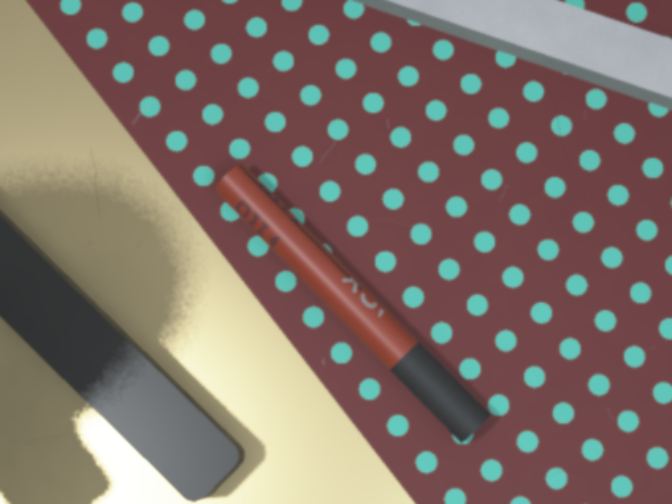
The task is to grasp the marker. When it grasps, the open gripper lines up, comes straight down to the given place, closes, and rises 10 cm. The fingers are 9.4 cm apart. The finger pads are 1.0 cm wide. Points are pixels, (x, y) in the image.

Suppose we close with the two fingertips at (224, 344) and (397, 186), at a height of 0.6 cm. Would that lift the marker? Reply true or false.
true
